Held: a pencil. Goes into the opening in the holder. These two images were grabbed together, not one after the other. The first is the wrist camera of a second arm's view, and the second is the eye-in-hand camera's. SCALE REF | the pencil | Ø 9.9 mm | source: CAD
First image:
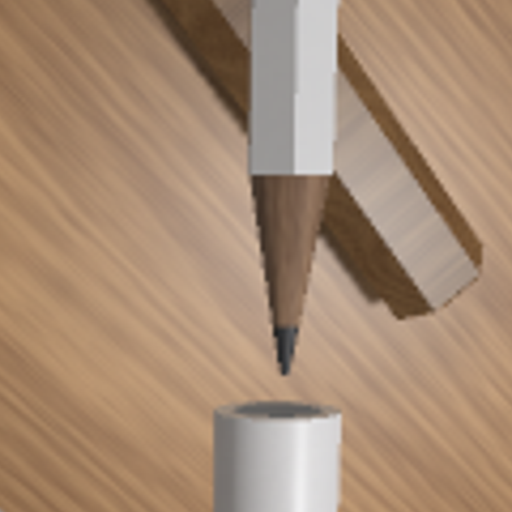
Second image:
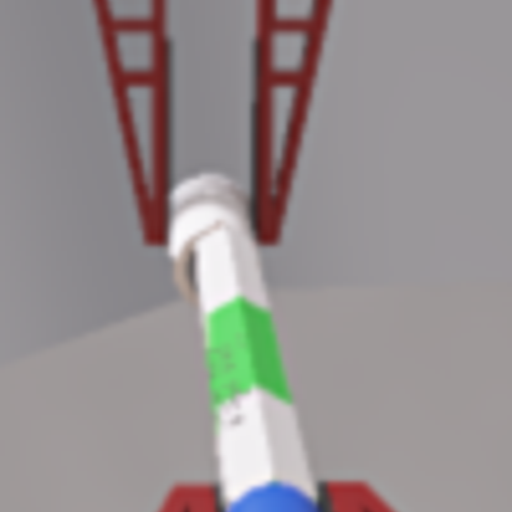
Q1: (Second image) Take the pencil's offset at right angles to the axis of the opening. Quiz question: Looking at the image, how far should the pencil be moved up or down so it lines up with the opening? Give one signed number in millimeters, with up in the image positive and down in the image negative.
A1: -9.4 mm
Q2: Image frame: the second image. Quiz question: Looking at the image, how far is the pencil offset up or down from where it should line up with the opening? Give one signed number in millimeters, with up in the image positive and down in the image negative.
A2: +9.4 mm
